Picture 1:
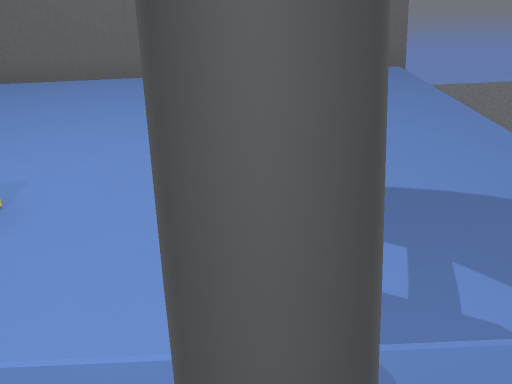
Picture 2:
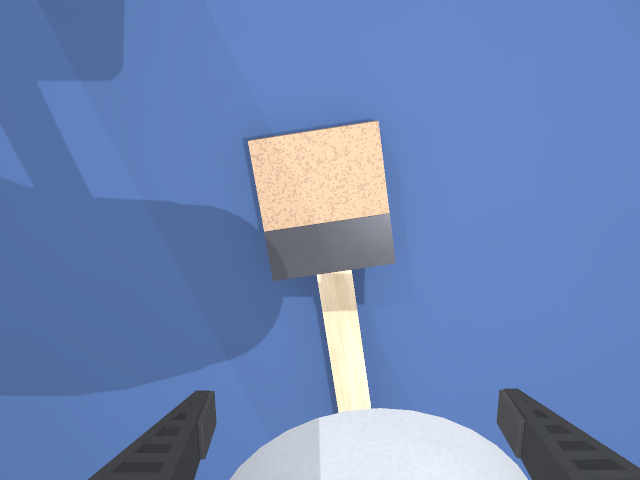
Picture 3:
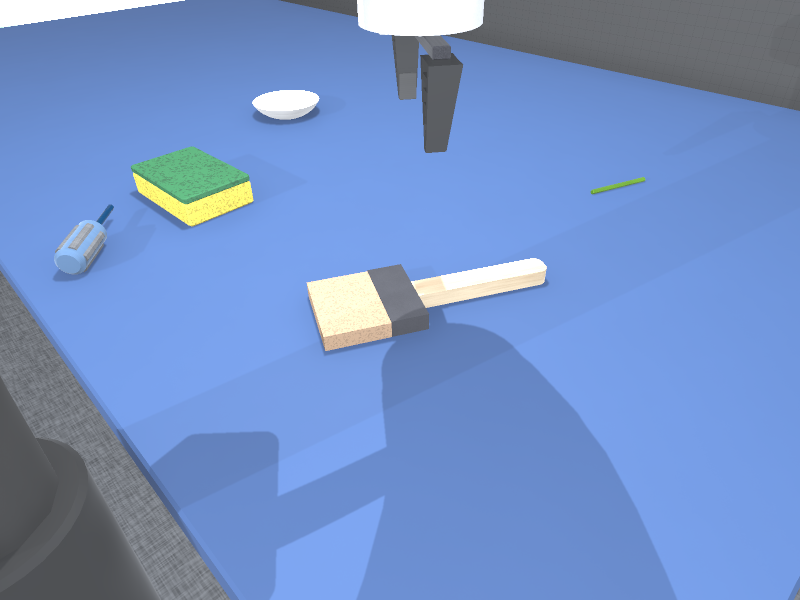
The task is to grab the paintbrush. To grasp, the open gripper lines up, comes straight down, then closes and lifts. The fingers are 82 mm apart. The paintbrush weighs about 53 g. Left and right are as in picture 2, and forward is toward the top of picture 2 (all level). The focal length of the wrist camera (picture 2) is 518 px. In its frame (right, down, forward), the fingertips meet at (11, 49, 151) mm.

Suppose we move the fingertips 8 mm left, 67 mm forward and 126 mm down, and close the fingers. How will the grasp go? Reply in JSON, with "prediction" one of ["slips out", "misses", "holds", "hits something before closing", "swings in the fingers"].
{"prediction": "holds"}

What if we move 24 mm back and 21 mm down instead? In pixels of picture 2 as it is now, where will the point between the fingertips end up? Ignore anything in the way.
(351, 435)

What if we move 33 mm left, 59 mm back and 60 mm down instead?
(269, 451)

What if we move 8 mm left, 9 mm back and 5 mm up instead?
(328, 443)

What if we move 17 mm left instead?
(298, 406)
